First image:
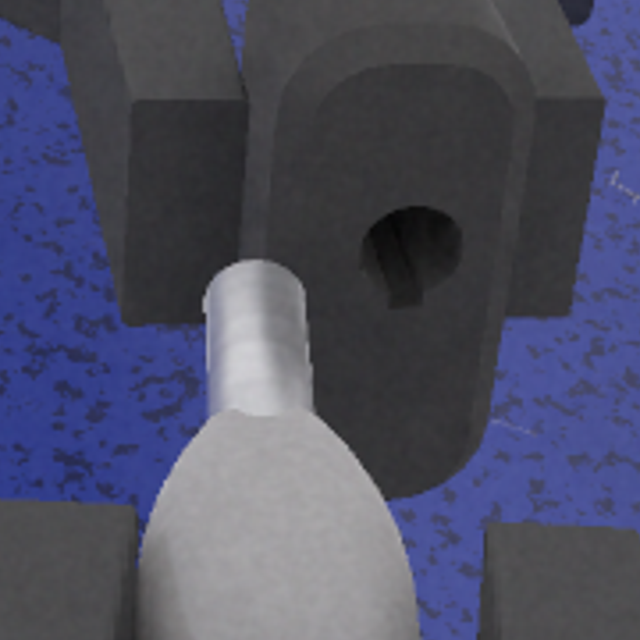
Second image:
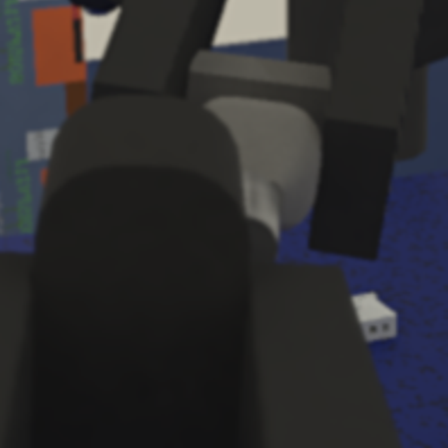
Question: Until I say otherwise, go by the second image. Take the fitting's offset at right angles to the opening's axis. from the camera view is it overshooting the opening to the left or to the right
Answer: to the right
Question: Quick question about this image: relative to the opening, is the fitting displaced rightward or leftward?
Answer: It's displaced rightward.
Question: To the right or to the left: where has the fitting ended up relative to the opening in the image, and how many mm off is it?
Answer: To the right, 11 mm
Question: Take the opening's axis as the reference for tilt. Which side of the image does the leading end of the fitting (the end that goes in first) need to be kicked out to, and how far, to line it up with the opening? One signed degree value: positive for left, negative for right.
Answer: -4.6°
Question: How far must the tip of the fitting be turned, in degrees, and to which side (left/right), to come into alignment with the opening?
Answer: 4.6 degrees, right
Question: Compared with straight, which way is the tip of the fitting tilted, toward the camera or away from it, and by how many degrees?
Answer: Toward the camera, 8.3°
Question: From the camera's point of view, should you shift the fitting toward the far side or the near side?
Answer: The near side
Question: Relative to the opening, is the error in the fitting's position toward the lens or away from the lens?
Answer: Away from the lens
